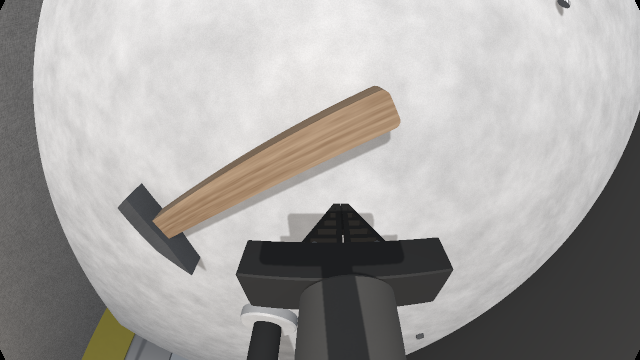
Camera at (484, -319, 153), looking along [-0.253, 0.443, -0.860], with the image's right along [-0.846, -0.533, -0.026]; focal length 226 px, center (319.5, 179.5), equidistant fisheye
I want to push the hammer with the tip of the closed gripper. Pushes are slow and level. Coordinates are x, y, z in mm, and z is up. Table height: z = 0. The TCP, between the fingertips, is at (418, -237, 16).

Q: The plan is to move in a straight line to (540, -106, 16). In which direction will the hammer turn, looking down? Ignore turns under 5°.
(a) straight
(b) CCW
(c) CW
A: a

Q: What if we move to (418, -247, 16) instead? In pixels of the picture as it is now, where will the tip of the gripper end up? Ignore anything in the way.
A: (348, 197)
